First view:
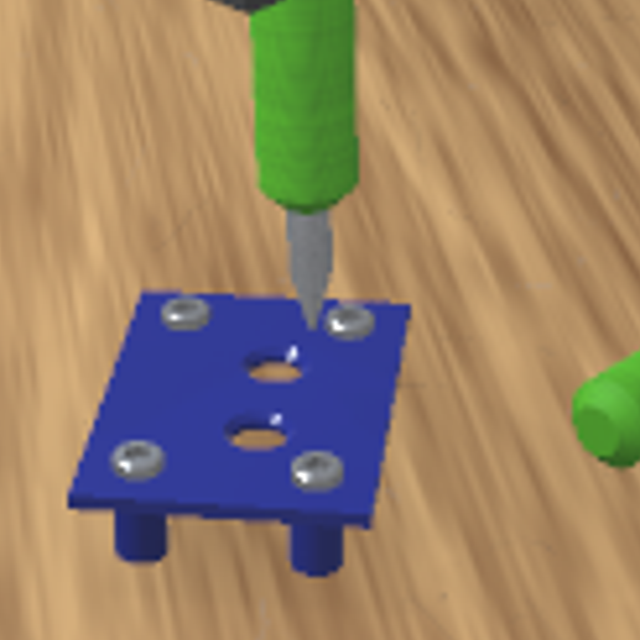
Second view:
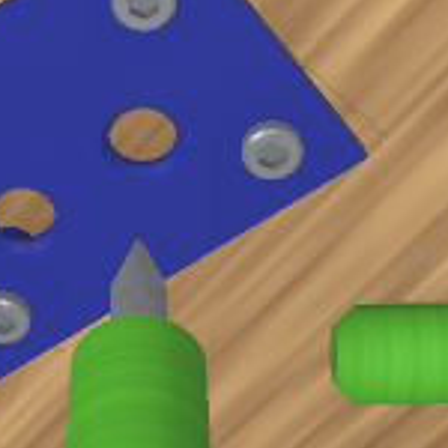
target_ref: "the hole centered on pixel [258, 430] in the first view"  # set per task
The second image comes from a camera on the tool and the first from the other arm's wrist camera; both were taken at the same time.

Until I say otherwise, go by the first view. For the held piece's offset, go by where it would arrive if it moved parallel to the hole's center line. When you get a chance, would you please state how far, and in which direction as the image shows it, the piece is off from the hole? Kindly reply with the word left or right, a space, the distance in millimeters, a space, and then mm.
right 5.1 mm

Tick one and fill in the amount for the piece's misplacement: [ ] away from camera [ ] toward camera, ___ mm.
Away from camera, 8.2 mm

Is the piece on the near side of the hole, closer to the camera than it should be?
No

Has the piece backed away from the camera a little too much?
Yes
